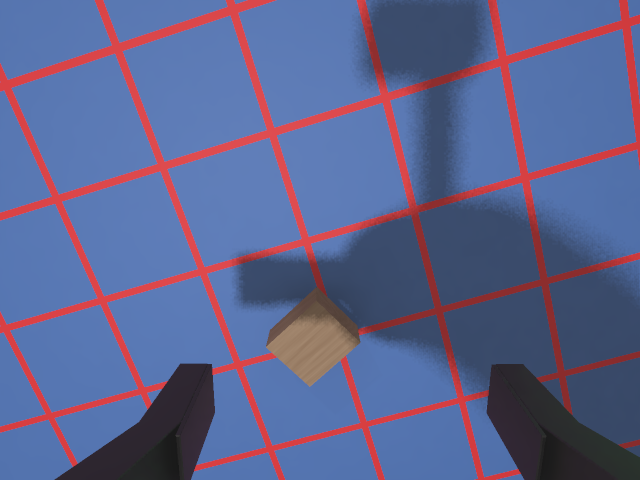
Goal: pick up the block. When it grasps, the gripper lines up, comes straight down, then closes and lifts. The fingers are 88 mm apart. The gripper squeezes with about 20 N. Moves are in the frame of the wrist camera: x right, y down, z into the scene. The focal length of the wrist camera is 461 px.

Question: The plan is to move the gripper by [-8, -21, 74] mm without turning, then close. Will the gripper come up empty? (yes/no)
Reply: yes
